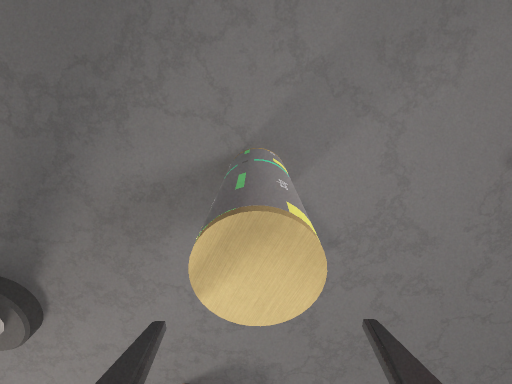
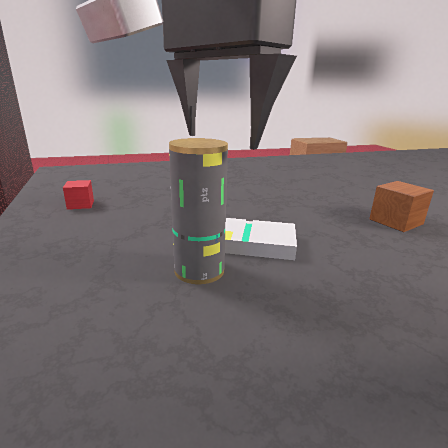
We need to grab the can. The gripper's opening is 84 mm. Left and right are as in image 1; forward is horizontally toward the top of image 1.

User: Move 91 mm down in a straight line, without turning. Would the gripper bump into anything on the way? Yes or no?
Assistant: Yes
